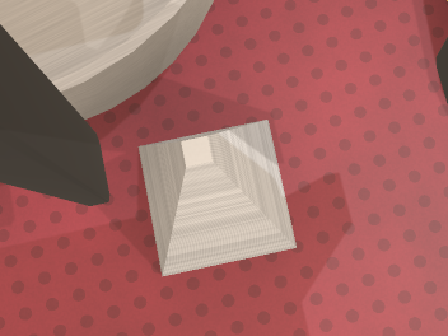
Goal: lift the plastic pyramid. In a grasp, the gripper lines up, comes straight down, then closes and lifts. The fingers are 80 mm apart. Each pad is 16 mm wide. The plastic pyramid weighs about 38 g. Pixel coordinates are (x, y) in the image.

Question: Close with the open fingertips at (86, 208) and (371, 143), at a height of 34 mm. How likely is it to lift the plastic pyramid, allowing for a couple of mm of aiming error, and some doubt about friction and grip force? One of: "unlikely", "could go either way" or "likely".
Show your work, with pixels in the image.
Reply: Way in: clear.
The fingers overlap it by 22 mm from their tips.
Width at the pads: 20 mm
Once gripped, the pads press on it about 20° from head-on.
Weight: about 38 g
Center of mass: (211, 185), 2 mm horizontally from the middle of where it's gripped
The pads can hold that.
Answer: likely
